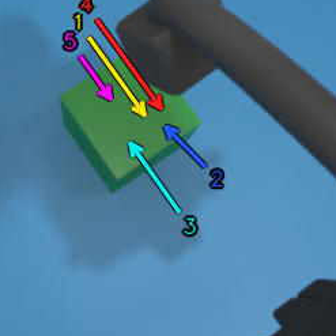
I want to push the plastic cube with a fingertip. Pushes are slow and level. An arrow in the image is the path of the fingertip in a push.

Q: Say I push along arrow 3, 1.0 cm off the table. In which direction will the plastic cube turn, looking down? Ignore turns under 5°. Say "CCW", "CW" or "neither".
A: neither
